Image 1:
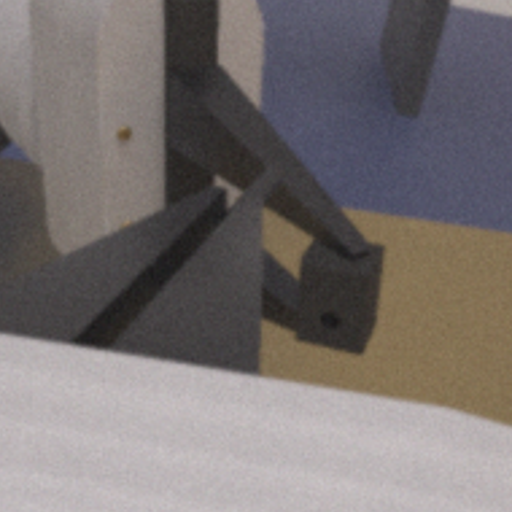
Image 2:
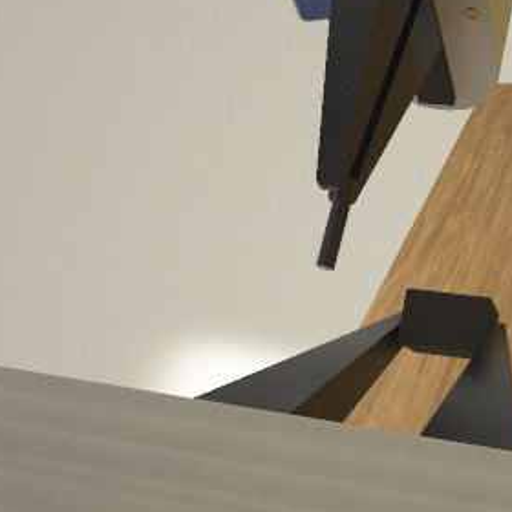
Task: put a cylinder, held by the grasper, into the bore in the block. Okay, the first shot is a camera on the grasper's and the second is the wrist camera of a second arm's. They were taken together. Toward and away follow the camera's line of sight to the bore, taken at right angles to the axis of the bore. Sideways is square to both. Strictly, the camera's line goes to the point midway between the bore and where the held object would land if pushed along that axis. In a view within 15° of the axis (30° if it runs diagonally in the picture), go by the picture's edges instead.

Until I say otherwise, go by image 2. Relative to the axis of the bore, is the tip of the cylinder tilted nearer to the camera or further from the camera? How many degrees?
1° nearer
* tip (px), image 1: [274, 175]
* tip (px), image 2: [324, 267]
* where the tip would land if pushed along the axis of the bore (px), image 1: [275, 174]
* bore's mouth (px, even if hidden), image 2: [467, 301]
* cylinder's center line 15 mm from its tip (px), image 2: [337, 218]
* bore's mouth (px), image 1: [330, 321]
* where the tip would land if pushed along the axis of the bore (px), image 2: [324, 271]

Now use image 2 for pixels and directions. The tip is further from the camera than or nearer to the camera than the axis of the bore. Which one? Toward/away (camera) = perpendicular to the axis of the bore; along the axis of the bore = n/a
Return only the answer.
nearer

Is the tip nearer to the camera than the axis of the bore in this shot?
yes
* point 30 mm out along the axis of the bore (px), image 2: [482, 210]
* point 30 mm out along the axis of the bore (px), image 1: [290, 391]
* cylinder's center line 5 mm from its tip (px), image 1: [267, 183]

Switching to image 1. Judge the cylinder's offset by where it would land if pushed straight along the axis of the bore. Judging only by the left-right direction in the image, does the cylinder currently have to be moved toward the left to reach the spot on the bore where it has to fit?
No

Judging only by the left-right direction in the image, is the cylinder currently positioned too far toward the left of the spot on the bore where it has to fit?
Yes
